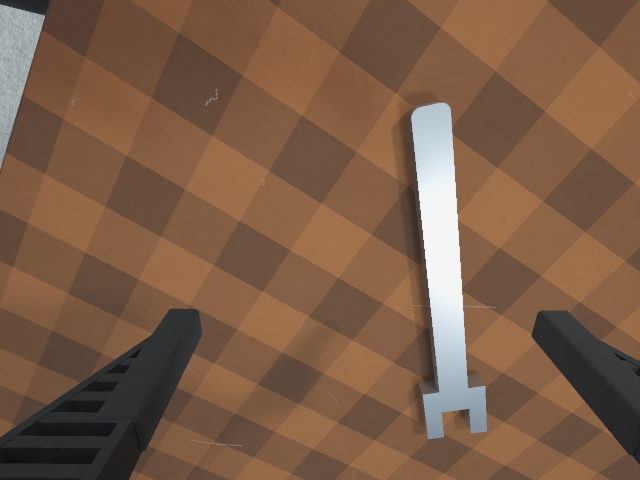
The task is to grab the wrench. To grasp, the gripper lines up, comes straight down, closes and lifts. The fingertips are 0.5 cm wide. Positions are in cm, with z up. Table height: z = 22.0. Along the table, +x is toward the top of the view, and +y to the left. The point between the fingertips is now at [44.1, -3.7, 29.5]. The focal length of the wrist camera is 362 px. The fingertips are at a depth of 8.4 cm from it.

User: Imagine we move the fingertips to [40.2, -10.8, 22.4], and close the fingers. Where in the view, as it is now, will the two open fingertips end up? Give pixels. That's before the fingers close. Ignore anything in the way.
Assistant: [417, 300] and [587, 301]

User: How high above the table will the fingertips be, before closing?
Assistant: 0.4 cm

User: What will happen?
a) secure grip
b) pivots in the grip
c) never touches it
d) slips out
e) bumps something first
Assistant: a
